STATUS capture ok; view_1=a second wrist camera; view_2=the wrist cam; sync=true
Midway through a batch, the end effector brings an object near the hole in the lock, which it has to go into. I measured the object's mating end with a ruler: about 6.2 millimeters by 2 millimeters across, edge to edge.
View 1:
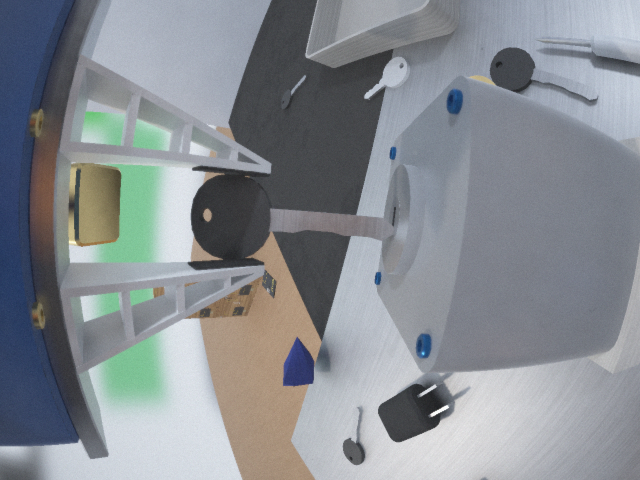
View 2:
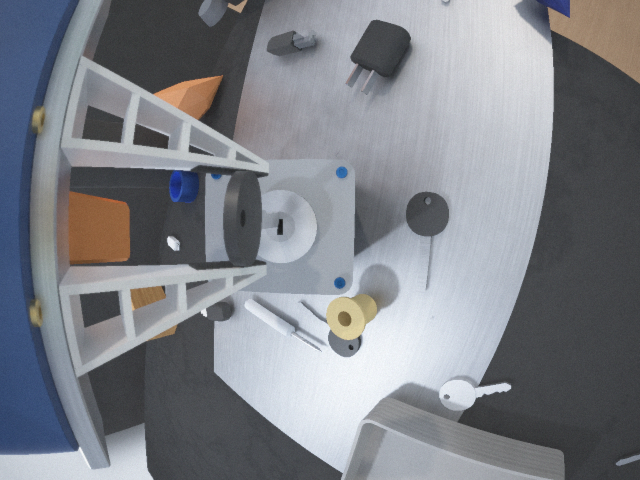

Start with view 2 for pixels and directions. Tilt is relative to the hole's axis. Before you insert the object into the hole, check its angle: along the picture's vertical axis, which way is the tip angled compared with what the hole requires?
Down
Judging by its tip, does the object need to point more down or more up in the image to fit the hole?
up
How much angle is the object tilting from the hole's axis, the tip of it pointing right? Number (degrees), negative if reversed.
-1
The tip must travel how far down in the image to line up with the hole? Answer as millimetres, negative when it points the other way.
+3
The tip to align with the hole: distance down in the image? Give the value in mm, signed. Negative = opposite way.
+3
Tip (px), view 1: (392, 230)
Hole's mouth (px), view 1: (393, 218)
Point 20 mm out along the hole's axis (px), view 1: (320, 209)
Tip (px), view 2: (276, 219)
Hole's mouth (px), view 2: (280, 226)
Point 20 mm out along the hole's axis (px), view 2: (269, 230)
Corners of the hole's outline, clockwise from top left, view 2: (277, 218), (282, 218), (282, 234), (277, 234)
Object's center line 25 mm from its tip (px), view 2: (262, 218)
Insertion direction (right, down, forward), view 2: [0.06, -0.07, 1.00]
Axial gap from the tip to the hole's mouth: 0 mm
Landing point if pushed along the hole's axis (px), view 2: (276, 219)
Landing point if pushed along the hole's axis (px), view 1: (393, 230)
